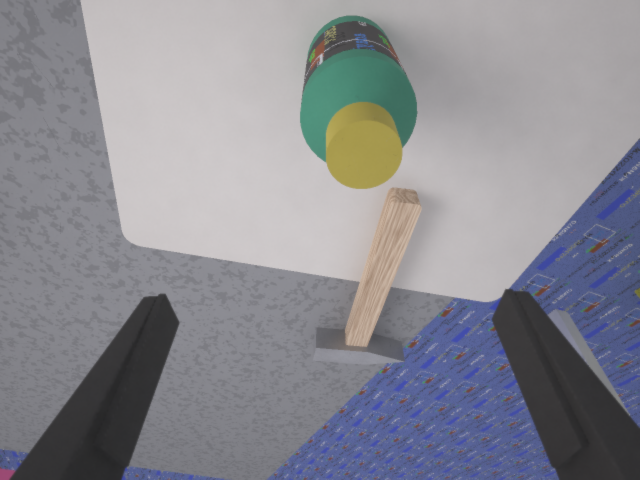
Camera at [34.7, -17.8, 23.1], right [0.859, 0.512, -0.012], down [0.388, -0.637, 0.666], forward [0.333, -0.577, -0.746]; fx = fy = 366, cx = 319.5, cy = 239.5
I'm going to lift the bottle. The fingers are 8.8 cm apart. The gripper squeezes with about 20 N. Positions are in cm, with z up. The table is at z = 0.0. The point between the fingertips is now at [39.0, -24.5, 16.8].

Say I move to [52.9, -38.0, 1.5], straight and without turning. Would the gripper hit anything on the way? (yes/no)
no

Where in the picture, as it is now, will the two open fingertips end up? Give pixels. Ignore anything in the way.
[332, 301] and [428, 300]

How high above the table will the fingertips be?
1.5 cm

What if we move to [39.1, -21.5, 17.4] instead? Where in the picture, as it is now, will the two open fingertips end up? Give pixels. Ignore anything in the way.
[210, 258] and [622, 251]

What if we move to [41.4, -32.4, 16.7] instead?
[178, 421] and [386, 421]
